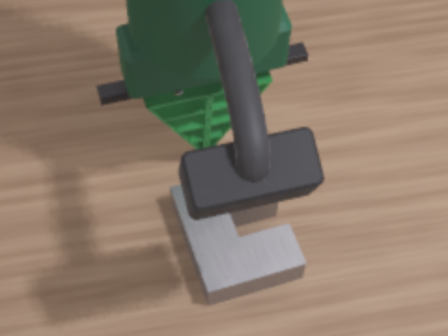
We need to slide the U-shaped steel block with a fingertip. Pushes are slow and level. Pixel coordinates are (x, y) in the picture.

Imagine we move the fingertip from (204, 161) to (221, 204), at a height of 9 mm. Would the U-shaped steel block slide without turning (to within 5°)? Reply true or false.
true
